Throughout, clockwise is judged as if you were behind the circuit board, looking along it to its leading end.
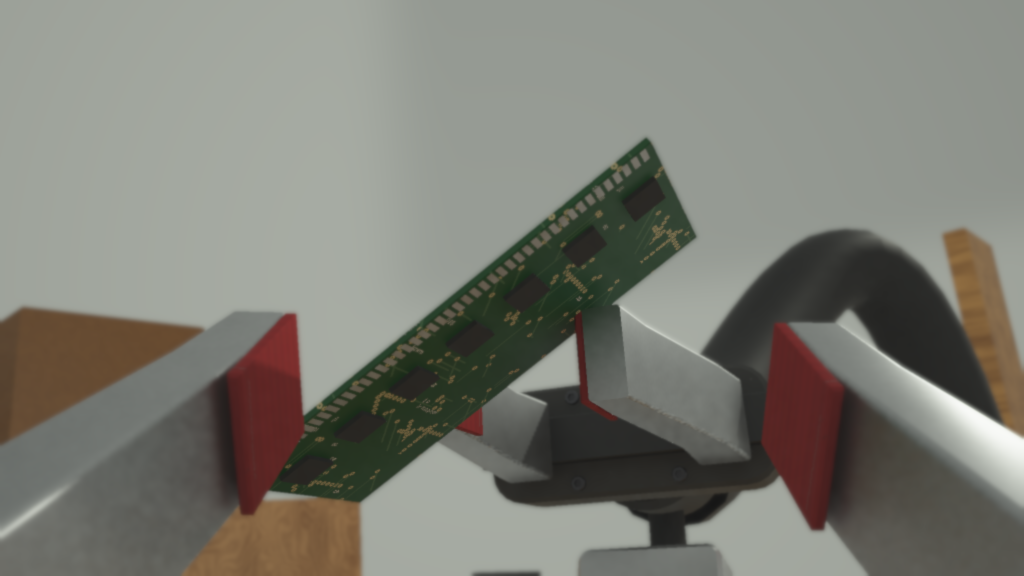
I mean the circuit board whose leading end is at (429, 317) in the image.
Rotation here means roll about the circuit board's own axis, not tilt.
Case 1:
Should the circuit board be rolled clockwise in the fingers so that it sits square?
No
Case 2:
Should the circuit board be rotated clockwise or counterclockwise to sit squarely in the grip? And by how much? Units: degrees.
31° counterclockwise
